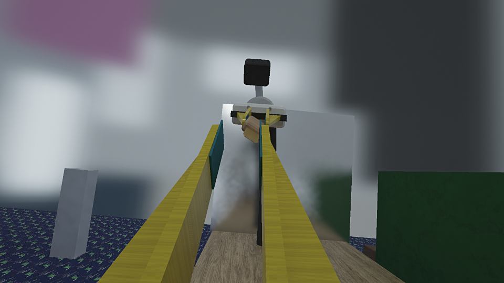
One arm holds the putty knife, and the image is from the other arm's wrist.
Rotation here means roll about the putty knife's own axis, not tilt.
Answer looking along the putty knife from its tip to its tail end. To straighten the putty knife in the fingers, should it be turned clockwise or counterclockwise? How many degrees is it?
Counterclockwise, 28 deg
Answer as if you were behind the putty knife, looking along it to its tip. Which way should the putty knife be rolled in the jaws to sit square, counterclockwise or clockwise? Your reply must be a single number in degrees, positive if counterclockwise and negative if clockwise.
-28
